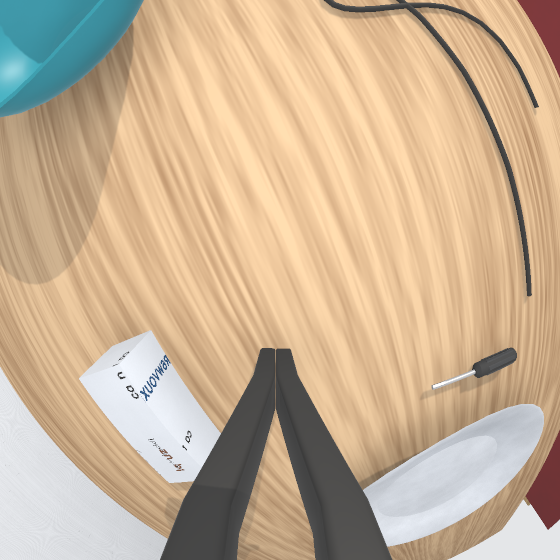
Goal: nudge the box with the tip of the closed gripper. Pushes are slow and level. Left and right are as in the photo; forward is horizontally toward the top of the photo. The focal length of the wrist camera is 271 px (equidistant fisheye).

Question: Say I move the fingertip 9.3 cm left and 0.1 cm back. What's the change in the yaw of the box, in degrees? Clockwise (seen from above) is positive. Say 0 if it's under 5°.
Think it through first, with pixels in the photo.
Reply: The push goes from (275, 366) to (120, 359).
In the photo, it goes mostly left.
The center of mass is at (157, 414). Projected to the push's height, it's at (163, 402).
The push's line passes above the center of mass.
Pushing left, above the center of mass, turns it counterclockwise.
Answer: -41

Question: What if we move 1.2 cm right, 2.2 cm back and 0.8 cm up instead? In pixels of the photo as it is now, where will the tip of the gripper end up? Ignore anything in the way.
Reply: (297, 407)

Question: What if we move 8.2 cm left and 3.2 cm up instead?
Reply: (108, 390)
